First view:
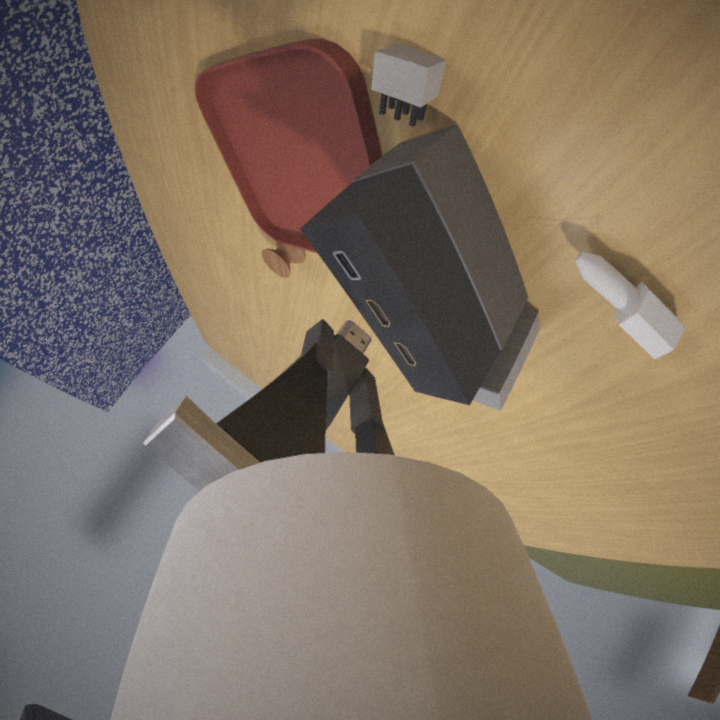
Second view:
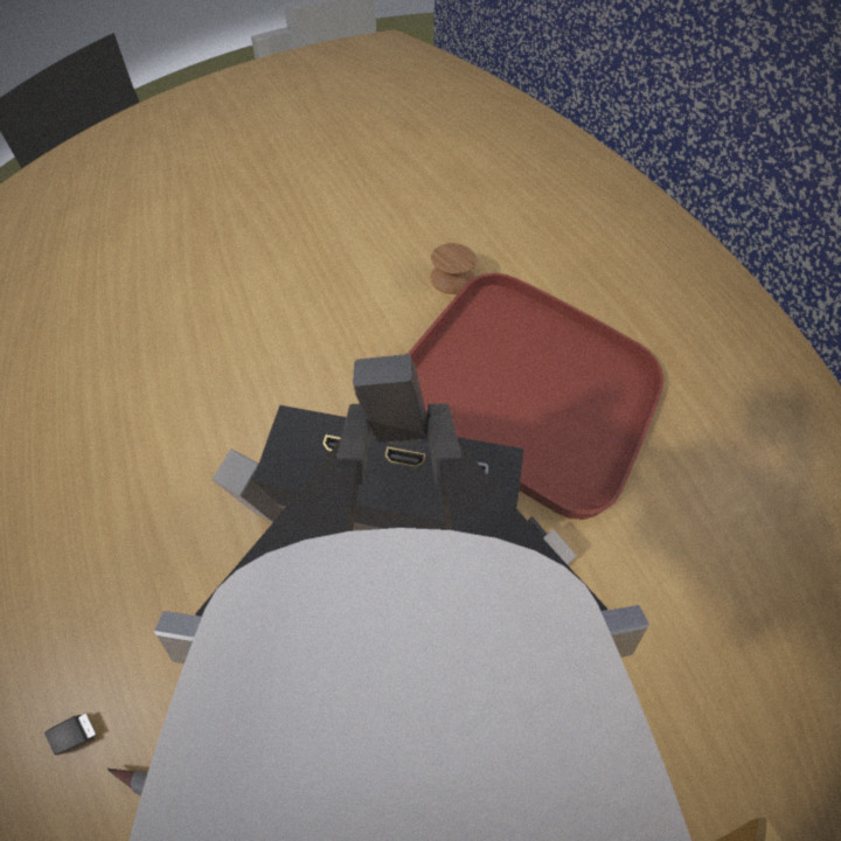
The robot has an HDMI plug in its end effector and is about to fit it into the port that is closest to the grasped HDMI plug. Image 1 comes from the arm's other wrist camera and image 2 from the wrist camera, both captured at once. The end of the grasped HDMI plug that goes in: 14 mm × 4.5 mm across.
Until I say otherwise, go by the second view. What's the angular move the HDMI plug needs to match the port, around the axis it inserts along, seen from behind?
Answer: 13 degrees clockwise
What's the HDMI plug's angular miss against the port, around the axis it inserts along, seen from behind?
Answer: 13 degrees counterclockwise
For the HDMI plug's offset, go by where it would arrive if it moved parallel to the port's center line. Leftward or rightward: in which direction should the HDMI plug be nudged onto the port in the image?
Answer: Leftward
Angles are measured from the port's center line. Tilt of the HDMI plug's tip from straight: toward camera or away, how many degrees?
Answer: Toward, 2°
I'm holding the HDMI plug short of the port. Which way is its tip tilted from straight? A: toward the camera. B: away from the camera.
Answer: A
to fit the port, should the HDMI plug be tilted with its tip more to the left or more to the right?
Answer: left
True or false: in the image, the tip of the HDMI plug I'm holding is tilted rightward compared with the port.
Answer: True
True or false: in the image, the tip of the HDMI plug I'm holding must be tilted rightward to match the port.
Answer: False
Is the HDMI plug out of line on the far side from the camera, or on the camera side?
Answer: On the far side from the camera, 3.4 mm.
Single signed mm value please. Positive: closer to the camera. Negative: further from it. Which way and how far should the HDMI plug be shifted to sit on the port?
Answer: 3.4
